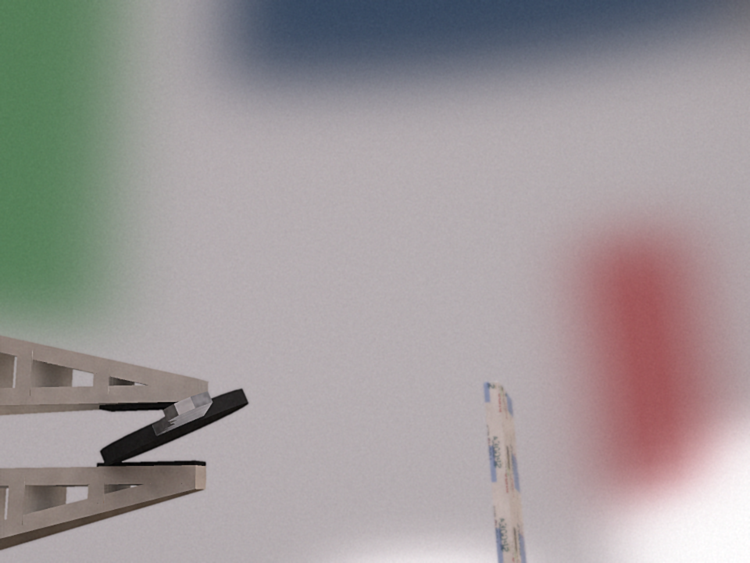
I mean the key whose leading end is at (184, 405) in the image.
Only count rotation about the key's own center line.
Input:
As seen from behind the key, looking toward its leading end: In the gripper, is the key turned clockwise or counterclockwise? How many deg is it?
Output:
Clockwise, 24.2°

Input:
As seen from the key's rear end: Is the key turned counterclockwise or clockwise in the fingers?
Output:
Clockwise

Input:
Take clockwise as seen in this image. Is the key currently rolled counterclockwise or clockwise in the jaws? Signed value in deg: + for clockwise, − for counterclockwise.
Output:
-24.2
